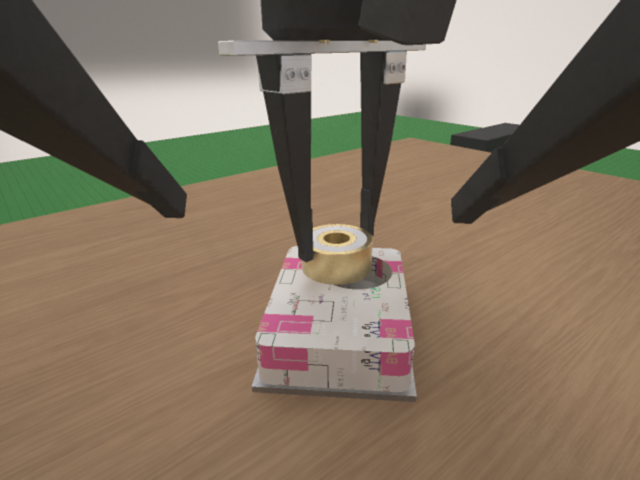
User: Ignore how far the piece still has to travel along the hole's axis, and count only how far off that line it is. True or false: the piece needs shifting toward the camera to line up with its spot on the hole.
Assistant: True

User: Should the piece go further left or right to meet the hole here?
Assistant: right

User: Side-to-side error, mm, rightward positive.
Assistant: -13 mm
